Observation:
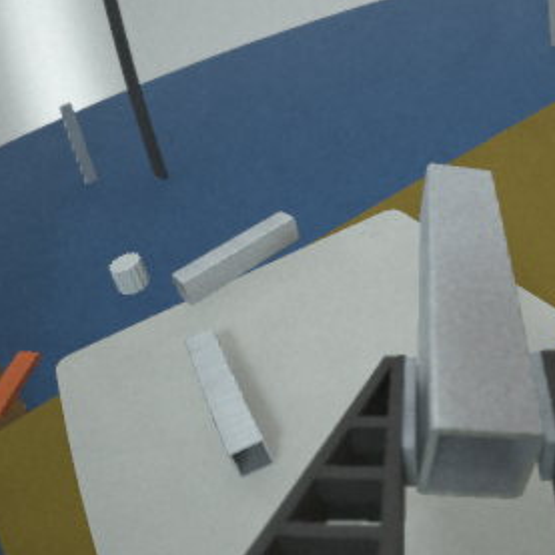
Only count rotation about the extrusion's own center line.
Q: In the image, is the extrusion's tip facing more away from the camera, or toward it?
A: Away
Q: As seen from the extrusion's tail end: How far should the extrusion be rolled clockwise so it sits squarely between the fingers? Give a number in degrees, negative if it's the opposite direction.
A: -10
